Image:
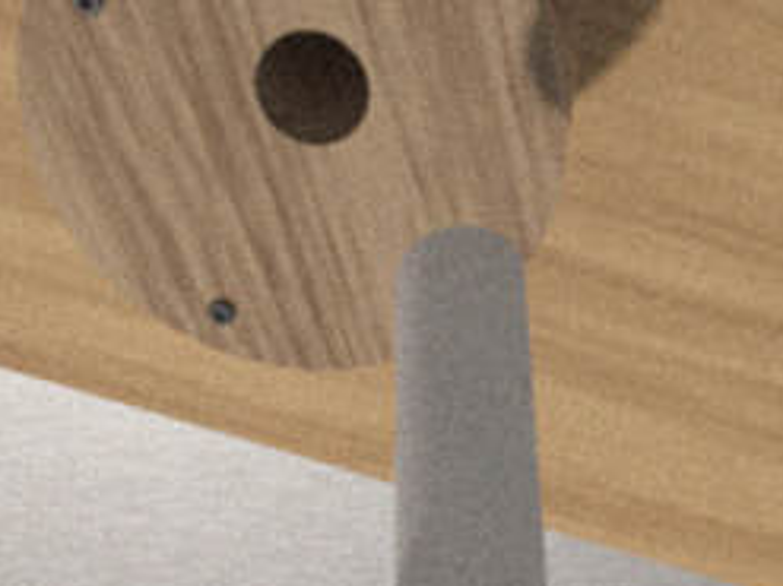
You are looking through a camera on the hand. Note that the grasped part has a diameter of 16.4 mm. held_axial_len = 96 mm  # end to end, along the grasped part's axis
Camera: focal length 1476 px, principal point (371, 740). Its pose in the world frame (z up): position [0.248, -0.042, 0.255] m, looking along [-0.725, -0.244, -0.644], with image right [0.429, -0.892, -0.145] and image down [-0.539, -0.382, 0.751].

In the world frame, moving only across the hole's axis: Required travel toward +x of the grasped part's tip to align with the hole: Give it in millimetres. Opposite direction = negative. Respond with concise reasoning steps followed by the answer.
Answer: Move to the right ≈ -25.8 mm, along [0.20, -0.98, 0.00]
Move further from the camera ≈ 1.0 mm, along [-0.98, -0.20, 0.00]
x: -25.8 × 0.2 + 1.0 × -0.98 = -6.1 mm
Answer: -6.1
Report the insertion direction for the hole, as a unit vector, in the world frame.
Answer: [0.00, 0.00, -1.00]
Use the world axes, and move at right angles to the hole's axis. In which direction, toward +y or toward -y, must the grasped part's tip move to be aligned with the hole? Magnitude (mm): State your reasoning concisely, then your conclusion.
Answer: Move to the right ≈ -25.8 mm, along [0.20, -0.98, 0.00]
Move further from the camera ≈ 1.0 mm, along [-0.98, -0.20, 0.00]
y: -25.8 × -0.98 + 1.0 × -0.2 = 25.1 mm
Answer: +y, 25.1 mm
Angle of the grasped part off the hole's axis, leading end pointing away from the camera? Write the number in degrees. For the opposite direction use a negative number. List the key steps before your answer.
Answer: Leading end at (460, 270)
50 mm back along its center line: (469, 560)
If it were straight, that would be at (410, 525)
The difference has a component of 21.7 px further from the camera
At about 7.02 px/mm, that's 21.7 / 7.02 = 3.1 mm
Its back end leans asin(3.1 / 50) = 4° that way, so its leading end points nearer to the camera
Answer: -4
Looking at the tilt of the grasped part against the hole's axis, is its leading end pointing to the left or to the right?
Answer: Left
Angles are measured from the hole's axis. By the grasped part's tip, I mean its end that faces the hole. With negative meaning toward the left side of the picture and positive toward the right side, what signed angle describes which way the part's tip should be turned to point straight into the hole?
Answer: +9°
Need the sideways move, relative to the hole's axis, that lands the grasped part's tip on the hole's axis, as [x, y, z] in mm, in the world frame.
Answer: [-6.1, 25.1, 0.0]
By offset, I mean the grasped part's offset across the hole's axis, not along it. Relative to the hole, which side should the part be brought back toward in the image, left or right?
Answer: Left
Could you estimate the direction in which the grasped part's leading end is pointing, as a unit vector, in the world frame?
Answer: [0.03, 0.16, -0.99]
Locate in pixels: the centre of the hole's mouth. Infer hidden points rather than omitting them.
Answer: (312, 89)
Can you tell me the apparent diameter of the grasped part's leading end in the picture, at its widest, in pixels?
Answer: 96 px
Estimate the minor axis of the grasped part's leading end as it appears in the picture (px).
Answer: 80 px
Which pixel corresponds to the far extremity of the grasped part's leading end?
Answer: (446, 308)
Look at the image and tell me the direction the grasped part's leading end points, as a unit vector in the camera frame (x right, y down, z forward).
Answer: [0.01, -0.82, 0.57]
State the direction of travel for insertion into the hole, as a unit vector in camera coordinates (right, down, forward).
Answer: [0.15, -0.75, 0.64]
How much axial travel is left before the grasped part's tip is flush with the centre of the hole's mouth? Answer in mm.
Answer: 34.7 mm
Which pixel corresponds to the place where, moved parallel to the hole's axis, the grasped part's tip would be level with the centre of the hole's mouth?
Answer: (486, 138)
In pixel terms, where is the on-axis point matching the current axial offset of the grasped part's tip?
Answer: (265, 216)
